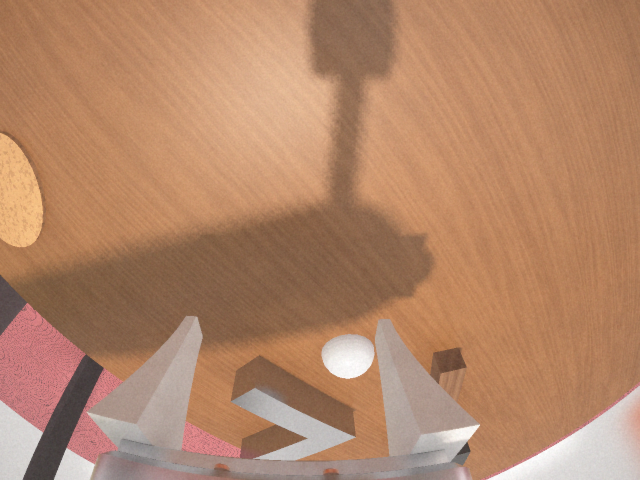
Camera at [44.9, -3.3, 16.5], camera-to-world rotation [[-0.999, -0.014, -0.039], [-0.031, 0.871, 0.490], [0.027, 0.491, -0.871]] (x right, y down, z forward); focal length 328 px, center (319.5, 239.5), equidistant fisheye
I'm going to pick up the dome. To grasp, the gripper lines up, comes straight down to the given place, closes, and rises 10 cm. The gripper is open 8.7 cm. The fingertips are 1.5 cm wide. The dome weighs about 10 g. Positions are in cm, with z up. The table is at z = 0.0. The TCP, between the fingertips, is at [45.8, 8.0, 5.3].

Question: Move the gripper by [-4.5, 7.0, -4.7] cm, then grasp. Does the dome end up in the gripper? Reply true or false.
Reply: true
